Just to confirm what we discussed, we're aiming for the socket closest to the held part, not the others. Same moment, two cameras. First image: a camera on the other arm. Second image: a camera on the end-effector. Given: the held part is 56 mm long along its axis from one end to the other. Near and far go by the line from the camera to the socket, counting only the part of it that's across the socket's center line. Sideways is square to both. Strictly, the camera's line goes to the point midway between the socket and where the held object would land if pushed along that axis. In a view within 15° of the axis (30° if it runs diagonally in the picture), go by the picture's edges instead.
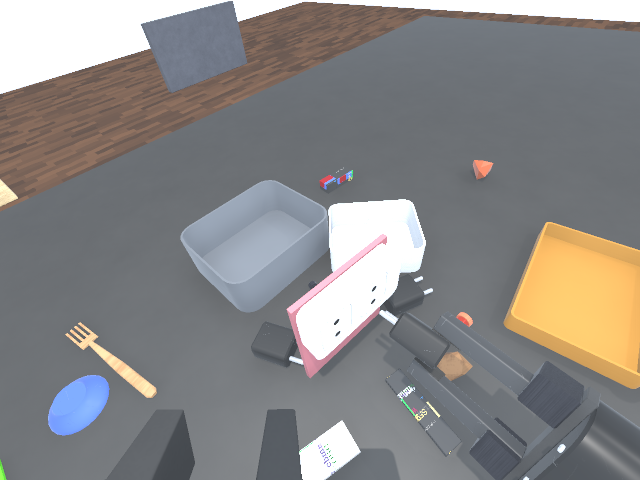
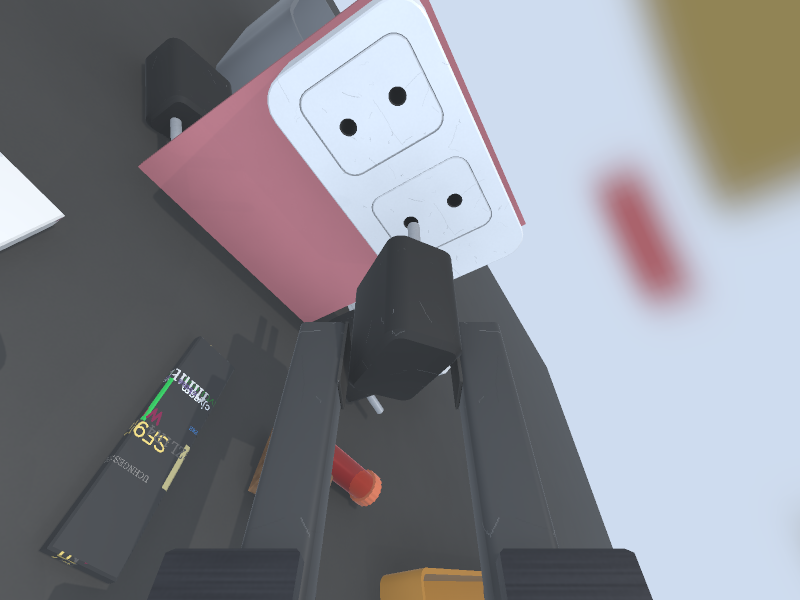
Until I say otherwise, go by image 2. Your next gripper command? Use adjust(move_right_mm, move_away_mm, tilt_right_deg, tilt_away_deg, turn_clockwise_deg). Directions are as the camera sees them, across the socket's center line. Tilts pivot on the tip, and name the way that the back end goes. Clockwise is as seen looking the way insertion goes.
adjust(12.6, -5.9, 1, -7, 33)

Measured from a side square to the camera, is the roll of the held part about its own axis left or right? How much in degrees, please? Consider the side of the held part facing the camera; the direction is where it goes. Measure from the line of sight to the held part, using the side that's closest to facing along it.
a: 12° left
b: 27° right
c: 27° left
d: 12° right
b

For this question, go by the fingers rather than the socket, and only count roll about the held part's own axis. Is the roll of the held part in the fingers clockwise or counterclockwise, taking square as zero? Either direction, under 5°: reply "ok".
clockwise
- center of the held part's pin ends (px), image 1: (382,311)
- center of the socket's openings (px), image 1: (373,295)
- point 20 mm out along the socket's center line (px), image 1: (392,310)
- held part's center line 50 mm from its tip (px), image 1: (436,350)
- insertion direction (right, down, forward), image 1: [-0.67, -0.50, 0.56]
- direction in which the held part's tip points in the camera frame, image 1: [-0.74, -0.49, 0.46]
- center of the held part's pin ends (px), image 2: (401,243)
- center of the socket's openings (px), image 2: (432,211)
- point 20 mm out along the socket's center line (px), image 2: (436,241)
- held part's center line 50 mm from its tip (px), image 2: (402,355)
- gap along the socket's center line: 10.8 mm
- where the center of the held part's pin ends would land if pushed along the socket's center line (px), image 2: (401,228)
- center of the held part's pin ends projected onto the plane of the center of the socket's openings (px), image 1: (373,304)

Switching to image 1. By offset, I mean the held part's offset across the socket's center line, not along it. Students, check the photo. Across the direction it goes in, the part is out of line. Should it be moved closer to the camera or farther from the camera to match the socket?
Closer

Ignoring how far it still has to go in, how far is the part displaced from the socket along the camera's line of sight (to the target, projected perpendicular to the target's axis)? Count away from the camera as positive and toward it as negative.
+12.5 mm
